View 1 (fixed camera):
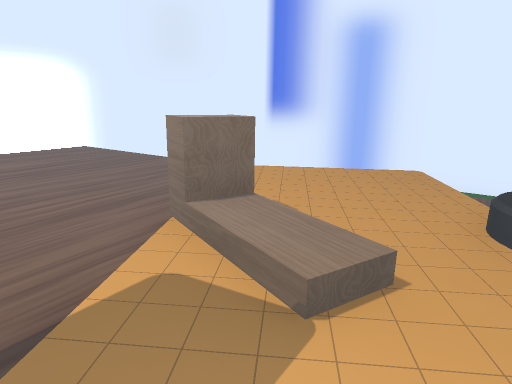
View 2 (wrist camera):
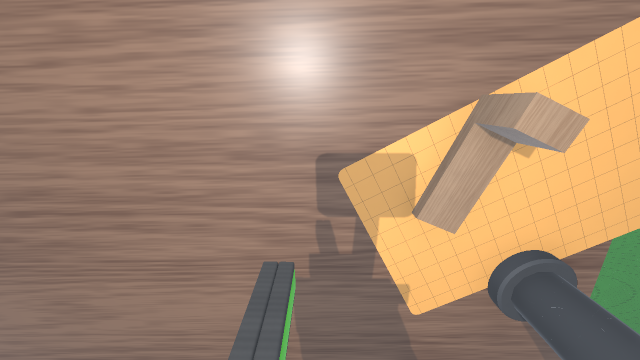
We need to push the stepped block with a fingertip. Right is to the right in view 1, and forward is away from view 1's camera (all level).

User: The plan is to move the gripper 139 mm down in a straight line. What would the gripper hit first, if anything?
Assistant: Nothing
